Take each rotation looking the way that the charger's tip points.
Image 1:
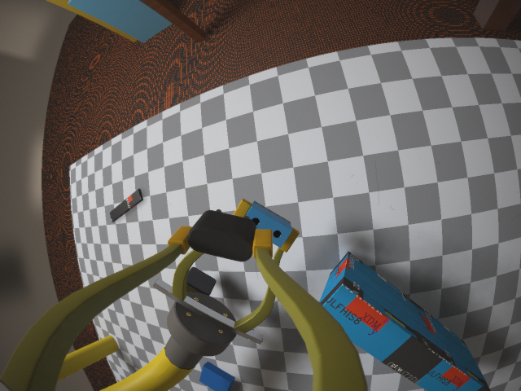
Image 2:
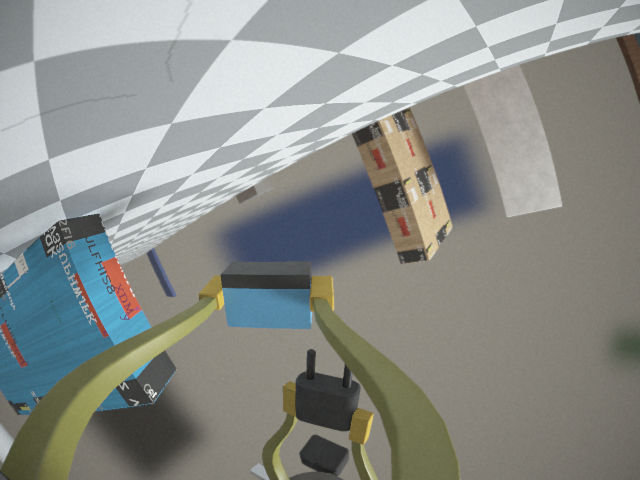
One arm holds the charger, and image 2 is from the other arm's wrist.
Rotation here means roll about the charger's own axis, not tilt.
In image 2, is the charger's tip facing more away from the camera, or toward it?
toward

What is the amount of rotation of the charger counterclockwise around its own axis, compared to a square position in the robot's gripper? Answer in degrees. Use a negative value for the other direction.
-12
